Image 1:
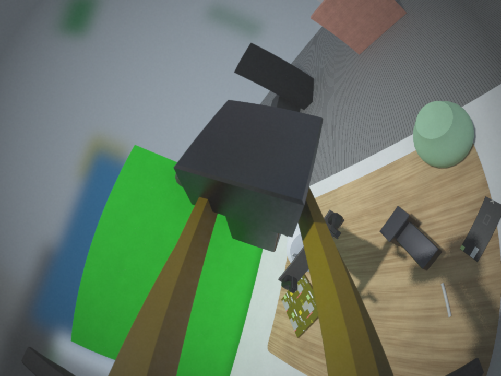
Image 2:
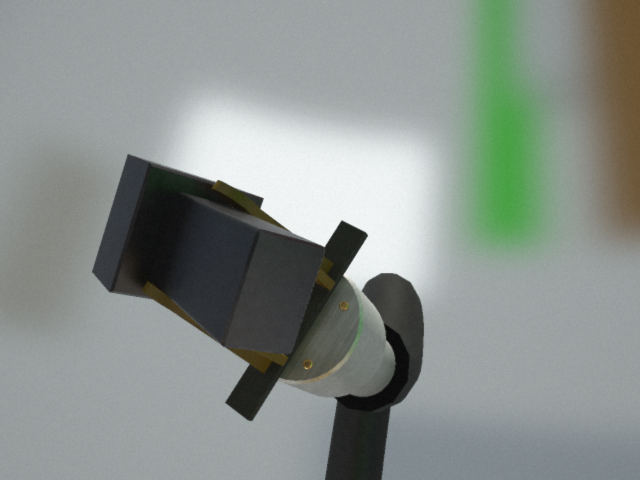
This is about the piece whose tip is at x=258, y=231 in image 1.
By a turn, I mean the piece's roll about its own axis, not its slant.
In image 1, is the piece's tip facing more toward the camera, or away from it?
Away

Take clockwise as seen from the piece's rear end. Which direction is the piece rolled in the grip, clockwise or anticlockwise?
Clockwise
